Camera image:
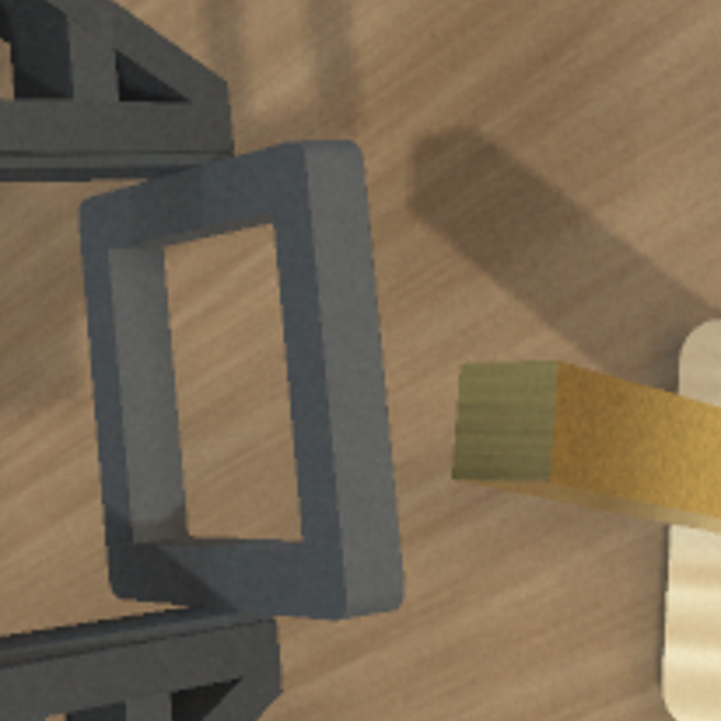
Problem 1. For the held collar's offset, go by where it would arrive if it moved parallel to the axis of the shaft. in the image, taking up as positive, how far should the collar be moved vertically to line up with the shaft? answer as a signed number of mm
+1.5 mm
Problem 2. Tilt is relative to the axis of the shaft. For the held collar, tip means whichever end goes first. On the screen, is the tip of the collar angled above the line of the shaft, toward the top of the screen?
Yes
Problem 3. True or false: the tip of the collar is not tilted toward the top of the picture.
False
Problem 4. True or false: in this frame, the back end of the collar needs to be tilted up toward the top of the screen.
True
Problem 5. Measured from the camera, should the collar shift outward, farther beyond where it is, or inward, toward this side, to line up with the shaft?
Outward
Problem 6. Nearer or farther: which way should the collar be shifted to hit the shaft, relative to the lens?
Farther
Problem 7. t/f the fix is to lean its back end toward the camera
true
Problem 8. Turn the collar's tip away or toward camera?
away
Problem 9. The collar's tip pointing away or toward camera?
toward
